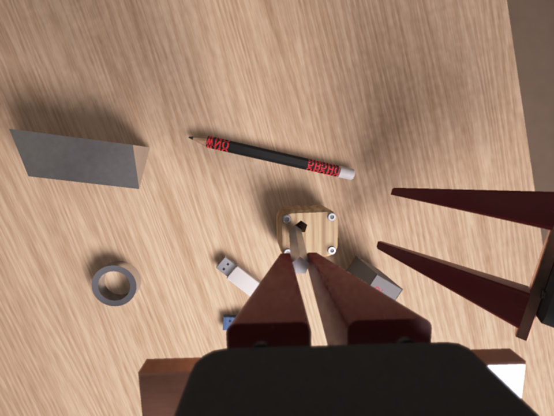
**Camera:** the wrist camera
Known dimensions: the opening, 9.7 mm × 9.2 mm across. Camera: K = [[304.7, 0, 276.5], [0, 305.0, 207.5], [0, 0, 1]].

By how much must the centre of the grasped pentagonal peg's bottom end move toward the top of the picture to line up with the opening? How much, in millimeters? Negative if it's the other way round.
+3.0
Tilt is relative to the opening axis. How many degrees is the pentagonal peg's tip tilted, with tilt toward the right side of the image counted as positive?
7°
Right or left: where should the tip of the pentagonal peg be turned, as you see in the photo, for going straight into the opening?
left
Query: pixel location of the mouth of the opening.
[301, 227]
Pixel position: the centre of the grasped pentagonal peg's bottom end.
[295, 231]
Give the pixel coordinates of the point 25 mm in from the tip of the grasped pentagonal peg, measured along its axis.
[296, 240]
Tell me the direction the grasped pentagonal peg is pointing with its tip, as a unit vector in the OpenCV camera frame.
[0.02, -0.17, 0.99]
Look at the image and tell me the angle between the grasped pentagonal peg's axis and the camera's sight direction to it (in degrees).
14
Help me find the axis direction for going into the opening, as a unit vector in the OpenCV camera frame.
[-0.10, -0.15, 0.98]
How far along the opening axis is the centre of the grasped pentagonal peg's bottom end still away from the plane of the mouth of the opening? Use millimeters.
Can't tell exactly at this size: about 0 to 11 mm. A closer look would settle it.
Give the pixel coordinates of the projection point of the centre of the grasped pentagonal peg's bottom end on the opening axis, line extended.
[301, 227]
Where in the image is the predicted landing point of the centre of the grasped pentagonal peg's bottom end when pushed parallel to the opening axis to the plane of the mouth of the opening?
[294, 231]
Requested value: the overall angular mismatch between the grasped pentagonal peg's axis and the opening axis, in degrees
7
